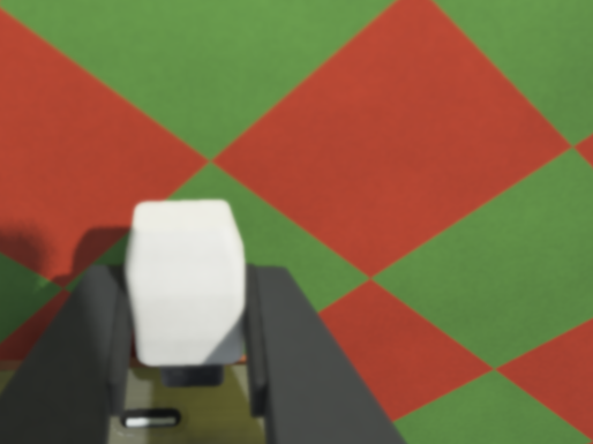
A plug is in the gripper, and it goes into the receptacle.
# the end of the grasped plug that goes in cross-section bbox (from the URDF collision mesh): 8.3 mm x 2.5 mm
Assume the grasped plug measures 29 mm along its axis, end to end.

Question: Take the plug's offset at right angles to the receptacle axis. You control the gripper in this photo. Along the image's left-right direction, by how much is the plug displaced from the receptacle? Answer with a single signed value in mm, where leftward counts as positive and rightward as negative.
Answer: -6 mm
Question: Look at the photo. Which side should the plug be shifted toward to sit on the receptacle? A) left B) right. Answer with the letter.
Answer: A
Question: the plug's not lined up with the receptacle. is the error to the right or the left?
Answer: to the right
